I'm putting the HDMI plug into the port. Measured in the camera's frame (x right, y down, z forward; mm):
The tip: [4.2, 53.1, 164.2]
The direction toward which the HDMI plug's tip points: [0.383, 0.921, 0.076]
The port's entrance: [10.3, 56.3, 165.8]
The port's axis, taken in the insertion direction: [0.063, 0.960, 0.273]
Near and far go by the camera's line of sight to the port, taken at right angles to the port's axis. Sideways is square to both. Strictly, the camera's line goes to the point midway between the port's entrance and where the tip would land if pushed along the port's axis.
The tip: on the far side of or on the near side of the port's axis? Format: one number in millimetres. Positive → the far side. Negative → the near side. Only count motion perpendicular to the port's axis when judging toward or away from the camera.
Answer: -0.7

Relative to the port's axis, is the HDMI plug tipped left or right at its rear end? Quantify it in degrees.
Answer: Left, 19°

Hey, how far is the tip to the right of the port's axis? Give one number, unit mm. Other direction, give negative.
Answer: -5.8

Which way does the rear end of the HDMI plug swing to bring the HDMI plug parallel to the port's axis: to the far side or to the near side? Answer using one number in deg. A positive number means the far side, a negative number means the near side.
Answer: -11
